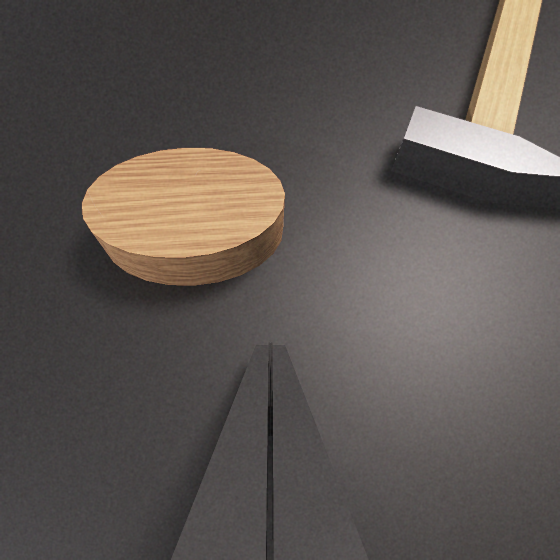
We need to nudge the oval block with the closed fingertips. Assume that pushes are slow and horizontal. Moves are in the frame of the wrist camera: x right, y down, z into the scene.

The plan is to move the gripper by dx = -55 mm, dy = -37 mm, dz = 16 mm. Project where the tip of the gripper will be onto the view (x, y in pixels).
(147, 268)

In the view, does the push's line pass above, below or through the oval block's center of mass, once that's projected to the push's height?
Below it

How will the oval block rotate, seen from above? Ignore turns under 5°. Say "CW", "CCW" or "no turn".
CW

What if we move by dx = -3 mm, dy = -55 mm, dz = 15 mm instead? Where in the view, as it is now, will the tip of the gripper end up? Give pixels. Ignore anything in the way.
(264, 226)

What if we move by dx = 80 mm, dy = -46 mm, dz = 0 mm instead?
(467, 243)

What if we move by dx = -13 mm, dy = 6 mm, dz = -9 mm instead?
(235, 376)
